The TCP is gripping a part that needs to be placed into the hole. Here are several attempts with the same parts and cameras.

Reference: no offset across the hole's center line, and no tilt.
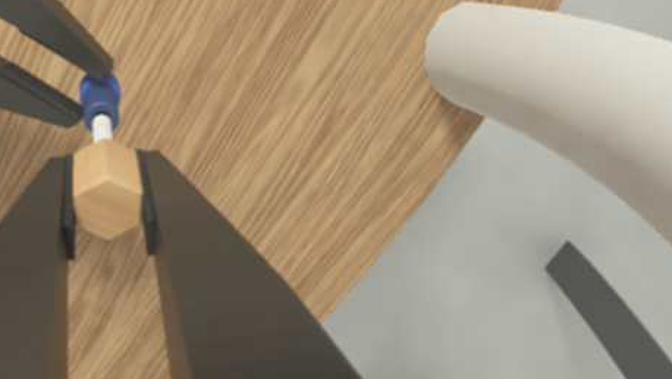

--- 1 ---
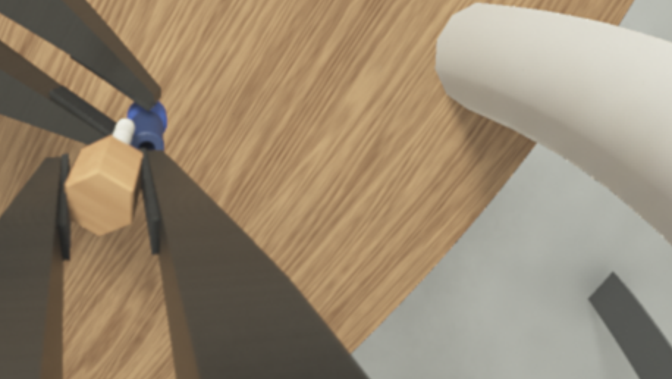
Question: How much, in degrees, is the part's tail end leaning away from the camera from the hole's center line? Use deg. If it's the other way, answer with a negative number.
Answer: -2.5
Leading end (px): [125, 126]
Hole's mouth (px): [146, 148]

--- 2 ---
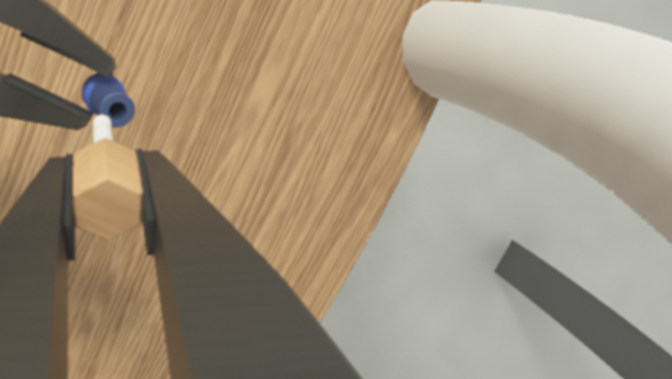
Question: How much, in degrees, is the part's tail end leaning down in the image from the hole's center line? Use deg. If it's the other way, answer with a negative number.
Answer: +9.0
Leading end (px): [101, 123]
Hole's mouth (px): [117, 110]
